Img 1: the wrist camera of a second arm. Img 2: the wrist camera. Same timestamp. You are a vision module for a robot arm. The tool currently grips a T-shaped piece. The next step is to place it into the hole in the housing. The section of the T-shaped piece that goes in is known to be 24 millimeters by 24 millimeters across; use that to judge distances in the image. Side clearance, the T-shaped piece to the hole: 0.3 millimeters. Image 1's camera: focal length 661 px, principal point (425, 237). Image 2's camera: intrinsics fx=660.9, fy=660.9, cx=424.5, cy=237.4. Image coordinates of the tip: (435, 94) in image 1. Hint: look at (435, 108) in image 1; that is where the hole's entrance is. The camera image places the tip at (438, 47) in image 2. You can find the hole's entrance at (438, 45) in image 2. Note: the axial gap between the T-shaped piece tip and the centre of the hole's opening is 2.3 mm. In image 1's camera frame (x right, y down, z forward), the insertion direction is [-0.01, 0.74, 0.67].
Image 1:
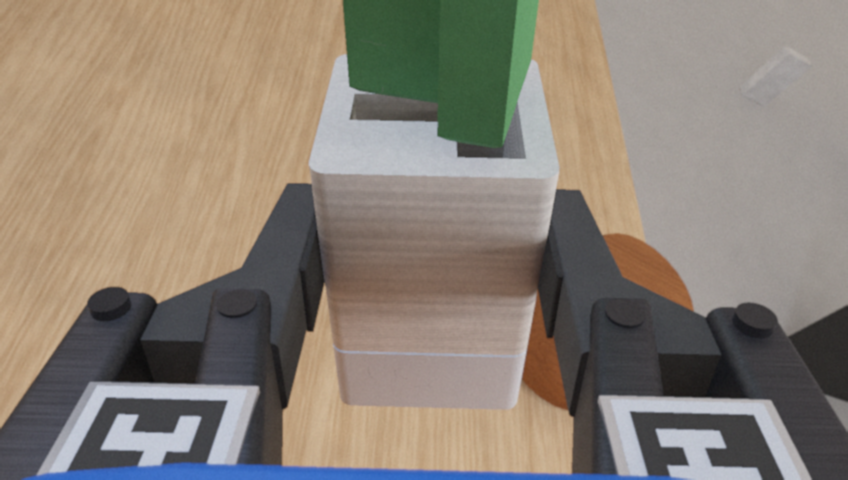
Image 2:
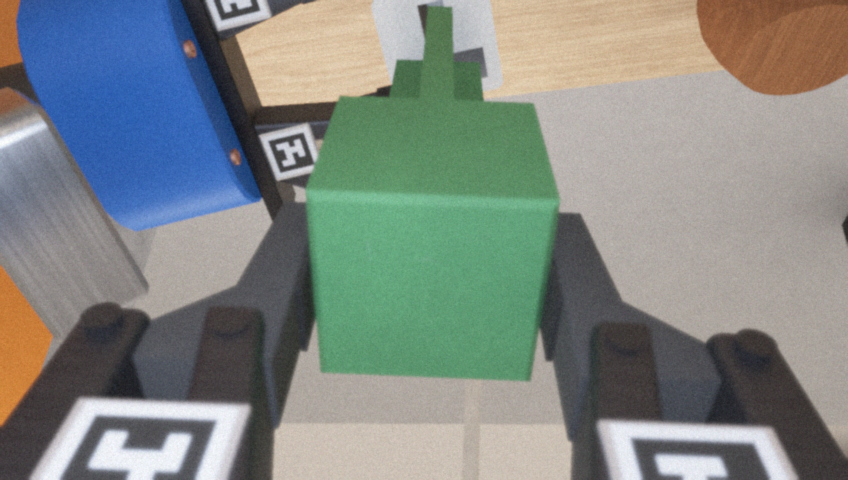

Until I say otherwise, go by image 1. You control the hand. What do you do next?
Roll the T-shaped piece 14.2° counterclockwise, as seen from its back end. Then slide it straight in.
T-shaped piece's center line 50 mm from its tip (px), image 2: (435, 118)
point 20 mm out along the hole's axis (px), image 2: (438, 69)
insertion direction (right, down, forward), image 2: [0.03, -0.56, 0.83]
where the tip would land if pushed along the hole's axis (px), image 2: (438, 45)
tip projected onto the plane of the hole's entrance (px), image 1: (435, 108)
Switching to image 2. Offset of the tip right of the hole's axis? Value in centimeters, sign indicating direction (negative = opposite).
-0.01
